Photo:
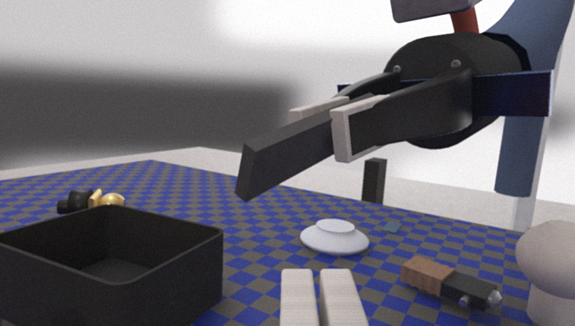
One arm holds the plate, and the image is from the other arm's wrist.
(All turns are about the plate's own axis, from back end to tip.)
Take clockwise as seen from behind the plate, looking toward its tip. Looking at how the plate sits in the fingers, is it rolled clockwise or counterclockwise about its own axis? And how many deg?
counterclockwise, 30°

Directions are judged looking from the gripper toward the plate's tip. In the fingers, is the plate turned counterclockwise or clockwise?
counterclockwise

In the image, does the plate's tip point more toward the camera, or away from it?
toward

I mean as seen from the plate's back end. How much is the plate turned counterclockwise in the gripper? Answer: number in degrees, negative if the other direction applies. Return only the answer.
30

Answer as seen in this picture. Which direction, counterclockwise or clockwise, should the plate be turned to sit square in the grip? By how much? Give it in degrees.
counterclockwise, 30°
